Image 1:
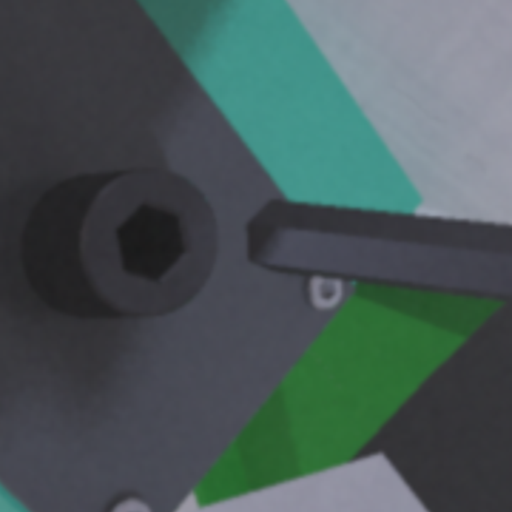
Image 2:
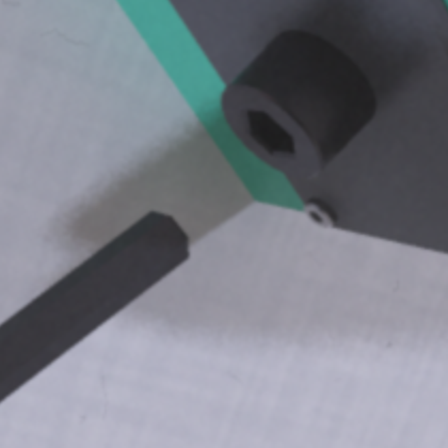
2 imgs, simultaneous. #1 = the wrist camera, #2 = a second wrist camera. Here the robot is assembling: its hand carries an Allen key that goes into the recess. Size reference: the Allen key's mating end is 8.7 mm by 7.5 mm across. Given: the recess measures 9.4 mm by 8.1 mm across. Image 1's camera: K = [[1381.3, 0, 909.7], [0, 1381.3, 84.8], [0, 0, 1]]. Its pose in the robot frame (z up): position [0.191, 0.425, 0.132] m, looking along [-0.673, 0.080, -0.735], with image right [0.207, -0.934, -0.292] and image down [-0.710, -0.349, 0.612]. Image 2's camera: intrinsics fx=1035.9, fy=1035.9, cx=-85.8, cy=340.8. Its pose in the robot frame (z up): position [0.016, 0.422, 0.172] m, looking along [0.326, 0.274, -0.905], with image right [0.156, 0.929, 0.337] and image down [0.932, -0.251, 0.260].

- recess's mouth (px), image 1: (154, 242)
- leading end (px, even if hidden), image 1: (269, 235)
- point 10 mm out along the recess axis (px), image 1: (210, 238)
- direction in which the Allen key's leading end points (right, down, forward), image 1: [-0.94, -0.06, 0.34]
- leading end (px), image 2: (173, 232)
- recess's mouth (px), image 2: (268, 134)
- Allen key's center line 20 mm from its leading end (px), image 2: (64, 315)
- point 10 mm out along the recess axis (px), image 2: (220, 183)
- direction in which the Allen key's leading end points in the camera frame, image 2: [0.79, -0.59, 0.14]
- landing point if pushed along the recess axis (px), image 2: (268, 134)
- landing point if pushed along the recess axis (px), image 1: (155, 241)
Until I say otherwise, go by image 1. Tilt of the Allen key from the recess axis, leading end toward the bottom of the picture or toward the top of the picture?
up
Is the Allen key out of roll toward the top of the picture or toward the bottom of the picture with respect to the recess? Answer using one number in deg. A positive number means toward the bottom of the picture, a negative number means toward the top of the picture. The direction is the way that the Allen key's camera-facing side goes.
-1.1
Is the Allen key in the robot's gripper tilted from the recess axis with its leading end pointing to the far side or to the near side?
near side
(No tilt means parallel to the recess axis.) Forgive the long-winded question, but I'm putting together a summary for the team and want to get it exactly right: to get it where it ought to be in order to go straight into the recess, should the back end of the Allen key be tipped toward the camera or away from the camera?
Toward
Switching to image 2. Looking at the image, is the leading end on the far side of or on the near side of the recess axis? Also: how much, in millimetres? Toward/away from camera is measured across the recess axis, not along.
0 mm
